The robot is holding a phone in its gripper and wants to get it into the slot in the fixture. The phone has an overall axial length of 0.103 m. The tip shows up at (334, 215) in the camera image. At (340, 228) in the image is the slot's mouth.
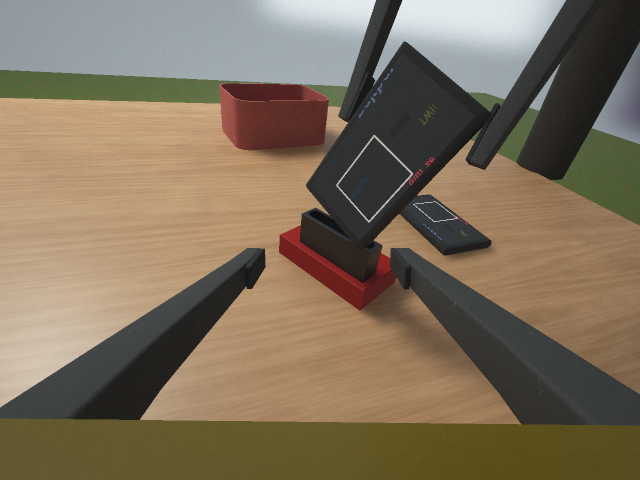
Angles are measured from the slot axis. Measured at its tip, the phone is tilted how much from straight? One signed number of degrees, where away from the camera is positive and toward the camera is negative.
+2°
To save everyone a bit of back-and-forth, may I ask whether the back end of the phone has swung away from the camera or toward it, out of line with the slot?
Toward
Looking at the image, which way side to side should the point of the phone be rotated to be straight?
Right
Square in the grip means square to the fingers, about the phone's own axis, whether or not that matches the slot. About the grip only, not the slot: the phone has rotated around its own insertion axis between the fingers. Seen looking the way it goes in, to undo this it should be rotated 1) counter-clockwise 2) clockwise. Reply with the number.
2
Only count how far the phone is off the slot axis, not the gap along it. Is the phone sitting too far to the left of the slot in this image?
Yes
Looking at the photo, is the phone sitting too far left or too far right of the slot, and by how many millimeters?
Too far left, 5.6 mm
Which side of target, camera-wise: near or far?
Near.
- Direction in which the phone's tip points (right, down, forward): [-0.53, 0.64, 0.56]
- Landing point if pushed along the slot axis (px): (330, 241)
